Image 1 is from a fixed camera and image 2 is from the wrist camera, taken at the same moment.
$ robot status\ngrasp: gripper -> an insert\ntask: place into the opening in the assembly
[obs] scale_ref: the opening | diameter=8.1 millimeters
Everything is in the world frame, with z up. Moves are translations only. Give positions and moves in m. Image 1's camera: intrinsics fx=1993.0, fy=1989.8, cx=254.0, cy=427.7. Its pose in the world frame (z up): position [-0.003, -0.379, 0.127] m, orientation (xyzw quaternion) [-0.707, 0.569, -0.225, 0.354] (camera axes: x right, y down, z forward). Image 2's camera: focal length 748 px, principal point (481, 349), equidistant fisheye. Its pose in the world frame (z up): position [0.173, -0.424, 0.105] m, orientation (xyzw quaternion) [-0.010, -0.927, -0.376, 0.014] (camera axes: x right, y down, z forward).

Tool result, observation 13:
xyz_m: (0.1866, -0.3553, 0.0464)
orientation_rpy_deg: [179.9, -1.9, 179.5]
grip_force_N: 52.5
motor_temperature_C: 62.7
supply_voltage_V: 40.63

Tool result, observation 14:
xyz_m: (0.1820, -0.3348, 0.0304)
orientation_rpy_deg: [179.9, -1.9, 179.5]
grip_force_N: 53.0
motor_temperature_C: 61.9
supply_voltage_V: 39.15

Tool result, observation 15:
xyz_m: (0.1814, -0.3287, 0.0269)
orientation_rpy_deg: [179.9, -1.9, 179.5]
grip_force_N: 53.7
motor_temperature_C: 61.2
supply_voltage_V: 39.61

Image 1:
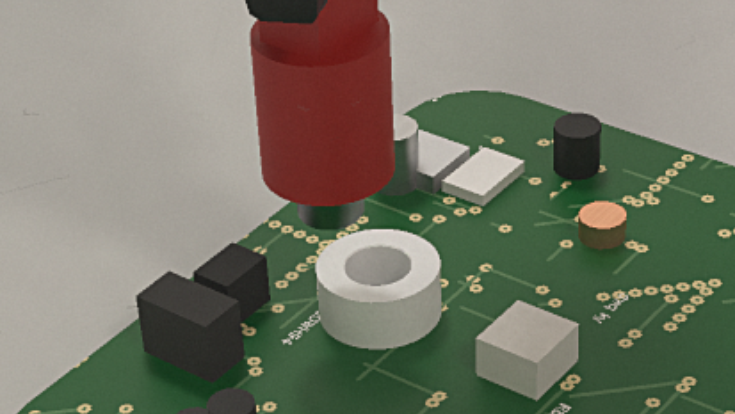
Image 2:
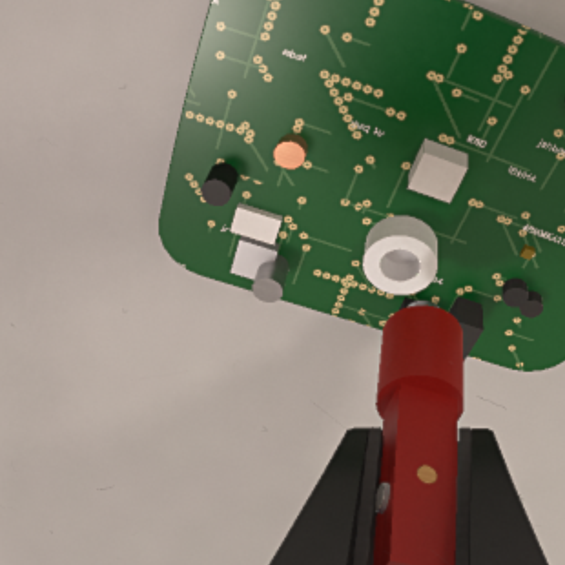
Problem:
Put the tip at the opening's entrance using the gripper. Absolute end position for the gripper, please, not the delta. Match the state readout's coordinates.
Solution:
(0.1861, -0.3327, 0.0164)
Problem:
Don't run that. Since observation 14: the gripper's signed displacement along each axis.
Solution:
(-0.0006, 0.0061, -0.0035)
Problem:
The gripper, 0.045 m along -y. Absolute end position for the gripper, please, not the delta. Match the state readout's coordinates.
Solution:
(0.1814, -0.3737, 0.0269)
